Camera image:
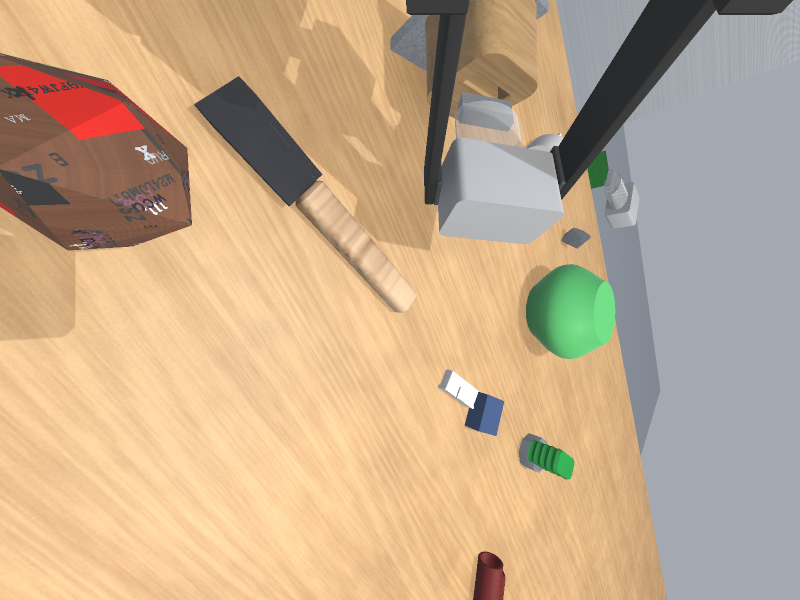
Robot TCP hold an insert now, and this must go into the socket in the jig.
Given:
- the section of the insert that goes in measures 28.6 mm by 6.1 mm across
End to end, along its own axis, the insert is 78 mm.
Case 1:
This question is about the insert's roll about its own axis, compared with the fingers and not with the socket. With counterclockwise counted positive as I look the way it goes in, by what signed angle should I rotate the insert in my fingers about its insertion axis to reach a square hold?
11°

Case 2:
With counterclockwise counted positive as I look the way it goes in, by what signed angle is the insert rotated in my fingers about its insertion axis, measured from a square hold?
-11°

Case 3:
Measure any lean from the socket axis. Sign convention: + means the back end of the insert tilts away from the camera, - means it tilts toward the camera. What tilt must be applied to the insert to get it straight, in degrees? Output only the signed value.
+20

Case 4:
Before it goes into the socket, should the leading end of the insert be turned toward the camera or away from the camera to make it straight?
toward

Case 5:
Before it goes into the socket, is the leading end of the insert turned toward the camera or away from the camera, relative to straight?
away

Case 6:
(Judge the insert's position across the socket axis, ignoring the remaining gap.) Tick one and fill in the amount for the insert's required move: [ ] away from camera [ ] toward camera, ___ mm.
Toward camera, 1.7 mm

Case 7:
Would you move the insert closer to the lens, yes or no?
Yes

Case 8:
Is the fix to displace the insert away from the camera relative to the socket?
No

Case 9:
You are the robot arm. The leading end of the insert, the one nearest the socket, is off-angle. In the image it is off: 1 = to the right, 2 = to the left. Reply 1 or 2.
2

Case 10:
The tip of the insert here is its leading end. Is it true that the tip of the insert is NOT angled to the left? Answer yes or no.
no

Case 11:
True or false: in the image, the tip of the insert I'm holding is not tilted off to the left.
False

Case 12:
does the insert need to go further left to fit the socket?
no

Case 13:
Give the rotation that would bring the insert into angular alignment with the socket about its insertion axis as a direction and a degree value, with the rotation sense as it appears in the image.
clockwise 28 deg
